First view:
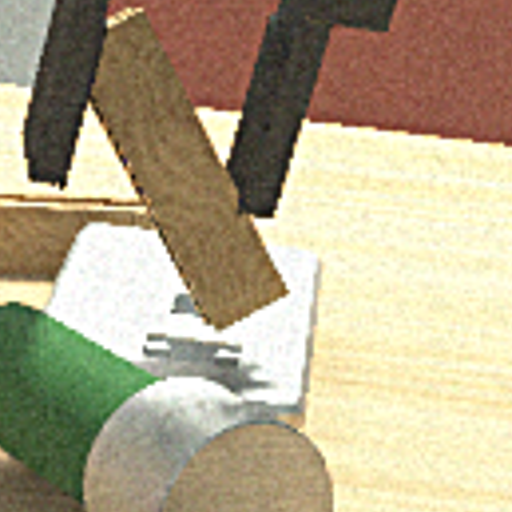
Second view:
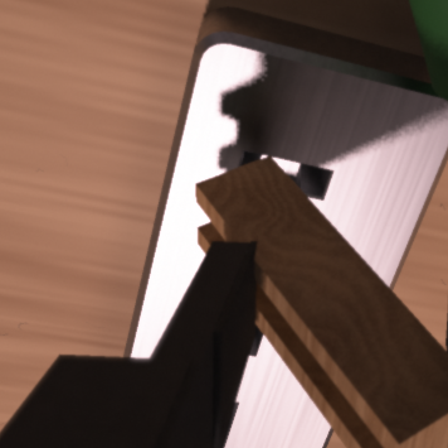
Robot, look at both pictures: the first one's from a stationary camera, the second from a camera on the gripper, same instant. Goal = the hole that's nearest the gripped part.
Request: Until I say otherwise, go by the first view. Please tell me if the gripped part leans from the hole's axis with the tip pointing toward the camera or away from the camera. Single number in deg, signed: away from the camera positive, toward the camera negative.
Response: -1
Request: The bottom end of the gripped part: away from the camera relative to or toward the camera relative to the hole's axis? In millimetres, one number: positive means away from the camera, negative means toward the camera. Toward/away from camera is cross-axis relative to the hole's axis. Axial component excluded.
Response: -5
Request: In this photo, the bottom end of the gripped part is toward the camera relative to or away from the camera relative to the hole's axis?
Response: Toward
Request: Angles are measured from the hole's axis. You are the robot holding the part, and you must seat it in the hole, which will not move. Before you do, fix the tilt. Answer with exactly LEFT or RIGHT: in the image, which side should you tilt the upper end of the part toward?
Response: RIGHT
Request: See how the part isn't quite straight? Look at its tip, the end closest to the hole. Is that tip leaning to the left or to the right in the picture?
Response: Right
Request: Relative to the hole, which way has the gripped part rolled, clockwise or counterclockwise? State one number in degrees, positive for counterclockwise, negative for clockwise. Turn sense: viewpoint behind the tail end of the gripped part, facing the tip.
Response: +15
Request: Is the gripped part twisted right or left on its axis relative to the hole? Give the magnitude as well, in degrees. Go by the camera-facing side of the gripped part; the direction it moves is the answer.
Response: Right, 15°
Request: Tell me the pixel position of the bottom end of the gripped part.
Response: [247, 309]
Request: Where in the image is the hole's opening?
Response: [193, 349]
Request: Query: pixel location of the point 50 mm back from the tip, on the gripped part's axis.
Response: [136, 97]
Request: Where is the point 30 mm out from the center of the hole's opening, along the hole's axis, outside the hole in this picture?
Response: [209, 211]
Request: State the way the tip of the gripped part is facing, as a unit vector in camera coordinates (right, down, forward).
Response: [0.46, 0.88, 0.12]
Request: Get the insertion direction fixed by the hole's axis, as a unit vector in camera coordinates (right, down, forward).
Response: [-0.11, 0.98, 0.18]
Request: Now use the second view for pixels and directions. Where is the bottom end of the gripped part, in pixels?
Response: [233, 199]
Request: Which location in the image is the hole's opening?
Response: [277, 197]
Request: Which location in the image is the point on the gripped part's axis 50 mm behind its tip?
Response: [375, 374]
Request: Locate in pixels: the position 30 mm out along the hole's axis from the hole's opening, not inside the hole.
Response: [273, 286]
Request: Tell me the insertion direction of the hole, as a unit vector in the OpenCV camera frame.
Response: [-0.07, -0.51, 0.86]
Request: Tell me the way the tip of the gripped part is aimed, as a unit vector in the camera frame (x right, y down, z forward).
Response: [-0.59, -0.55, 0.59]
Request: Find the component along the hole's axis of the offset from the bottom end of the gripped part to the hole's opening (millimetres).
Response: 11 mm
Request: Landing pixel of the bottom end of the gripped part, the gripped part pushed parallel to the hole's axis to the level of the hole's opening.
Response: [237, 169]
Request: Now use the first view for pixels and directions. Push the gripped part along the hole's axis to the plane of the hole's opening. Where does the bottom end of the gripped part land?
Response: [240, 362]
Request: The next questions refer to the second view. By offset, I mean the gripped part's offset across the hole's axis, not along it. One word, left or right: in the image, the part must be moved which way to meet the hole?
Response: right
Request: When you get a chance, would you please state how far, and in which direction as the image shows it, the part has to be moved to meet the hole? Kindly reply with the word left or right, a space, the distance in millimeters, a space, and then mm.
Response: right 9 mm
